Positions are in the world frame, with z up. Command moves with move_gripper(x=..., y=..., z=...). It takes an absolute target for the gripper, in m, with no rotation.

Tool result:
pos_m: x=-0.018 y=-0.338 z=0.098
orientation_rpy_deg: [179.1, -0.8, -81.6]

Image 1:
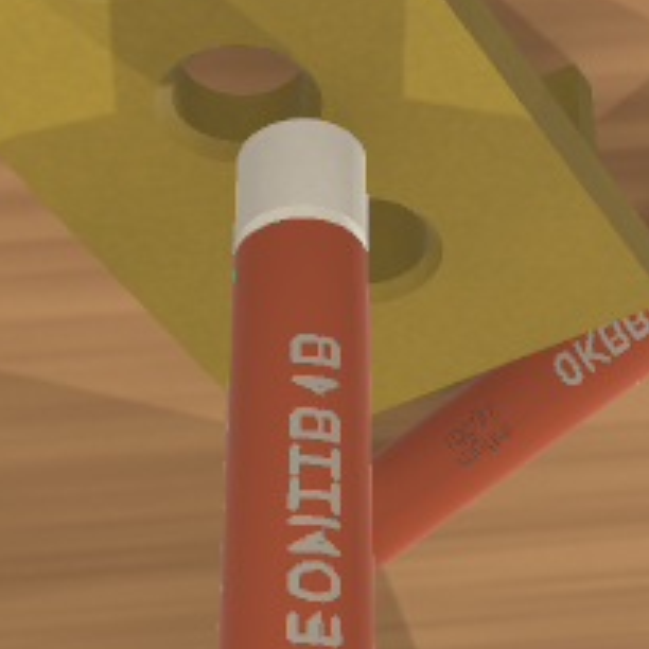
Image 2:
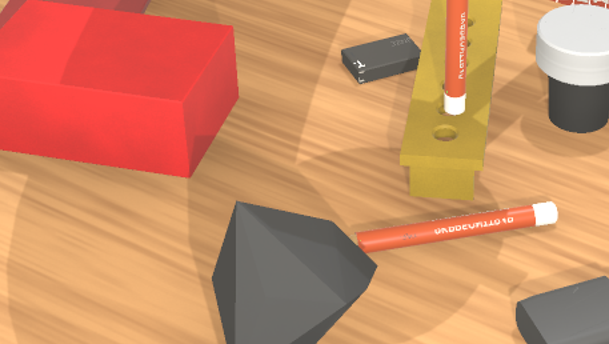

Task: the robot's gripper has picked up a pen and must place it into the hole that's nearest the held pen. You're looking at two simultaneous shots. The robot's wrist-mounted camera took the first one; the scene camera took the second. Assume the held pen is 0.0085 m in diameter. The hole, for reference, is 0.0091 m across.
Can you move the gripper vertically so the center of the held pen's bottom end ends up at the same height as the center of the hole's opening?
move_gripper(x=-0.018, y=-0.338, z=0.096)
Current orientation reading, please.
[179.1, -0.8, -81.6]
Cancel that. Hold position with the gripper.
move_gripper(x=-0.018, y=-0.338, z=0.098)
